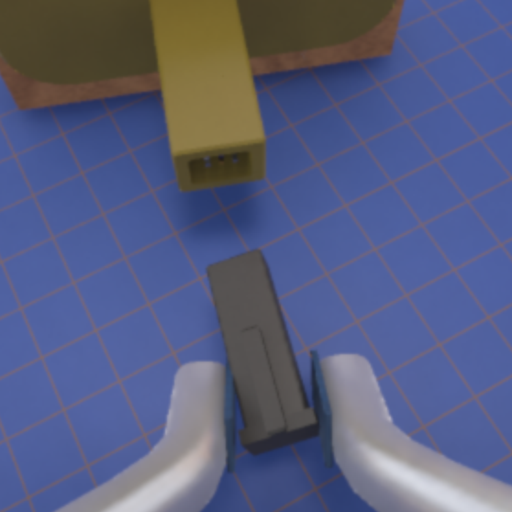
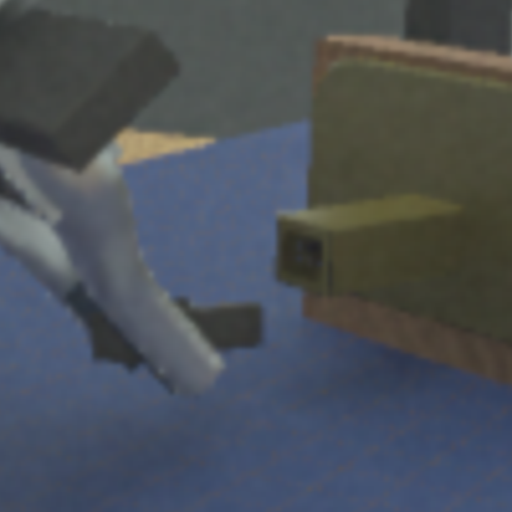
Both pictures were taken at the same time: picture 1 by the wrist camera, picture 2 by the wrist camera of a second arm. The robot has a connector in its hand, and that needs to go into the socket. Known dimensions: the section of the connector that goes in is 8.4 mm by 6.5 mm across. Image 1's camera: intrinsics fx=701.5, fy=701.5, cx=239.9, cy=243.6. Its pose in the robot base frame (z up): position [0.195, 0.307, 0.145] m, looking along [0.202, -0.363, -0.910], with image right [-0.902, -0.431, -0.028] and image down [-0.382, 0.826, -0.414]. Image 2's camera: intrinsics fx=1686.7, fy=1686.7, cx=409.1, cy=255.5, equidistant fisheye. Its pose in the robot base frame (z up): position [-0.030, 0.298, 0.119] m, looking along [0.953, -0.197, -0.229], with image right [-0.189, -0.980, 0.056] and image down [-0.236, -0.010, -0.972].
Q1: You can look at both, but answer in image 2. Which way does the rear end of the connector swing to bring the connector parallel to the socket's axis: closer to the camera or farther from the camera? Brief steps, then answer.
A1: Tip at x=244, y=324
20 mm back along its center line: x=146, y=334
If it were straight, that would be at x=139, y=345
The difference has a component of 8.3 px closer to the camera
At about 4.02 px/mm, that's 8.3 / 4.02 = 2.1 mm
Its rear end leans asin(2.1 / 20) = 6° that way, so its tip points farther from the camera
Final answer: farther

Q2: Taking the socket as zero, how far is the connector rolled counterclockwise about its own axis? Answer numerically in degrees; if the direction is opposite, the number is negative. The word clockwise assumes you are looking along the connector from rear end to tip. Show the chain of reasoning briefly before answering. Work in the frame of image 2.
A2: Across its tip, its midline runs from x=243, y=302 to x=245, y=345
Matched to the socket, that would run from x=246, y=303 to x=242, y=344
So it's rolled about 12° counterclockwise
Final answer: 12

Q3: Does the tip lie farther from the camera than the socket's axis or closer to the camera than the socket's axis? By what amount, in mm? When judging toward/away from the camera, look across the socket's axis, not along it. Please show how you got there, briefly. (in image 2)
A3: Image 2: tip at x=244, y=324, socket at x=301, y=256
Image 1: tip at x=237, y=265, socket at x=221, y=168
Let g be the gap along the axis, d the offset away from image 2's camera, and s the offset downward in image 2
s ≈ 8.7 mm
In image 2 it looks 10.3 mm out along the axis: 0.75 g + 0.66 d - 0.01 s = 10.3
In image 1 it looks -0.1 mm across the axis (right is positive): -0.96 d + 0.3 s = -0.1
Solving: g = 11.4 mm, d = 2.8 mm
Final answer: farther, 2.8 mm

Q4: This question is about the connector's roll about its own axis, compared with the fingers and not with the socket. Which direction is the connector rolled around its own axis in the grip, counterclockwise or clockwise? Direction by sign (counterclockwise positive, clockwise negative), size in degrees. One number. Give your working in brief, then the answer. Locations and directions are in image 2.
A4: Across its tip, its midline runs from x=243, y=302 to x=245, y=345
Square in the fingers, that would run from x=246, y=303 to x=242, y=344
So it's rolled about 12° counterclockwise
Final answer: 12

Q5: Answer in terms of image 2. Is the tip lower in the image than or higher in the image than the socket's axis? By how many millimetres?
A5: lower, 8.7 mm

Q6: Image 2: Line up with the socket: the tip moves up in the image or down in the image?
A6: up
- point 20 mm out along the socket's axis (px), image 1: x=243, y=298
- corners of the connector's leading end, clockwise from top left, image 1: x=204, y=265, x=259, y=246, x=268, y=265, x=216, y=283
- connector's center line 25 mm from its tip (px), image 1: x=281, y=429
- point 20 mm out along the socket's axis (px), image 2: x=201, y=273
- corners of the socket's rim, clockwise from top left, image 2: x=283, y=228, x=322, y=239, x=320, y=284, x=281, y=272
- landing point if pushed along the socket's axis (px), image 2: x=300, y=312
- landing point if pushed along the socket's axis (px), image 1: x=225, y=198
